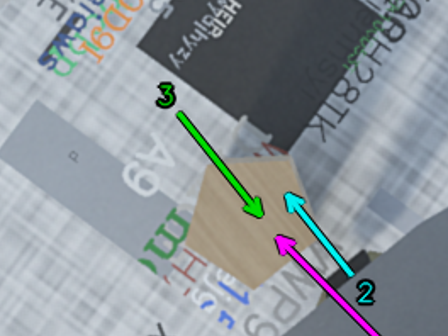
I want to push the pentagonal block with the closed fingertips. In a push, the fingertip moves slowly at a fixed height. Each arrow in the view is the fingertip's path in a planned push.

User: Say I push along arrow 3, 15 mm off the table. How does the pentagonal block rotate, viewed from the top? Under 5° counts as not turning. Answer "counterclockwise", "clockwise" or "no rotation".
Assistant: no rotation
